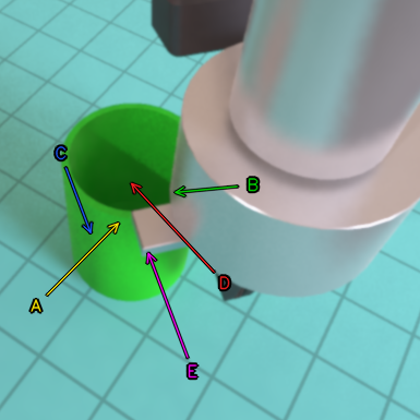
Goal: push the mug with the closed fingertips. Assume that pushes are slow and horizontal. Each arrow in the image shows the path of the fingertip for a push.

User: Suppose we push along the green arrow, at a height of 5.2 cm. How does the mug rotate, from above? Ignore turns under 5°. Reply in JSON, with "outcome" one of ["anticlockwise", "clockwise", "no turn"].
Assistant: {"outcome": "no turn"}

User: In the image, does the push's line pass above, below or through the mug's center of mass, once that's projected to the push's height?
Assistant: Through it

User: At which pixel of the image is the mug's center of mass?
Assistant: [141, 206]

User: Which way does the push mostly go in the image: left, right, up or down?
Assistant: left

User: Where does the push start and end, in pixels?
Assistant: From [237, 186] to [175, 192]
